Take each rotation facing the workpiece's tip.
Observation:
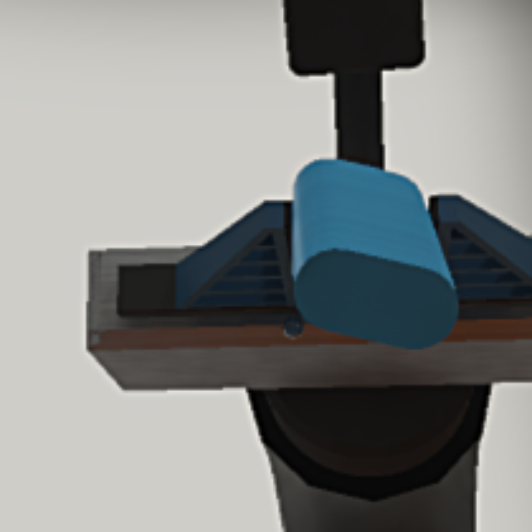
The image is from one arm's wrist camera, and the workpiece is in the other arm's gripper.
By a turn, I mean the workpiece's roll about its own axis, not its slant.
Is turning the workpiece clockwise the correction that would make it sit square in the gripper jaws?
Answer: No
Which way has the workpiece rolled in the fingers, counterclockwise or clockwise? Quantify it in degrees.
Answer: Clockwise, 16.2 degrees
